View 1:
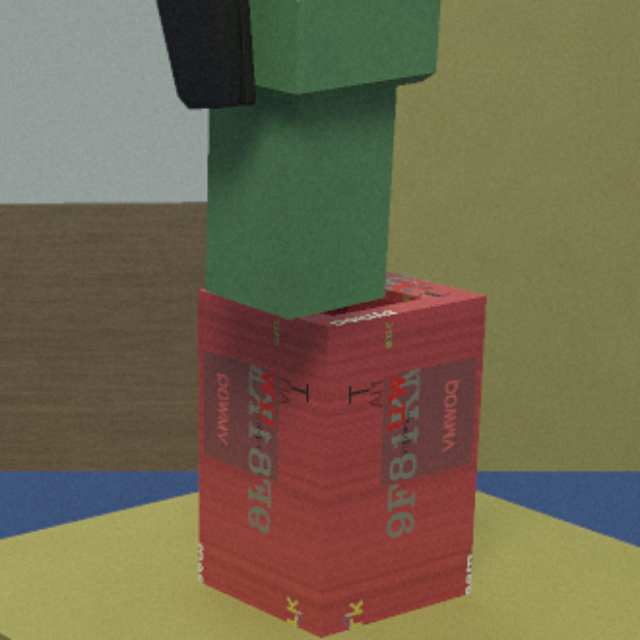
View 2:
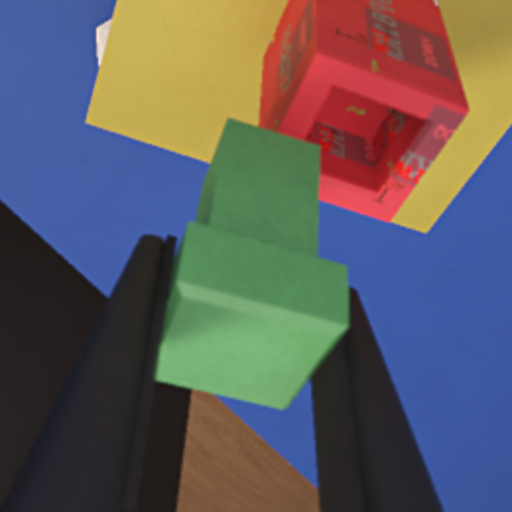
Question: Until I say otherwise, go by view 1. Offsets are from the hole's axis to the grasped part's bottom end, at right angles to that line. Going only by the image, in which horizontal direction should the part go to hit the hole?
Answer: Rightward
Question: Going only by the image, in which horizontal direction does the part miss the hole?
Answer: Leftward
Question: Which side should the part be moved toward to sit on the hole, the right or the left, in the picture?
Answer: right
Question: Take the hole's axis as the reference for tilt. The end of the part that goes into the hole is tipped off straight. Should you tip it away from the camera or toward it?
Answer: toward
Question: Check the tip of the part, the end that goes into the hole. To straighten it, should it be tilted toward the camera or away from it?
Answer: Toward the camera
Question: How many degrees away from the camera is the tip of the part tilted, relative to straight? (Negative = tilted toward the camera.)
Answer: 3°
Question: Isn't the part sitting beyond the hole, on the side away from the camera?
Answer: No
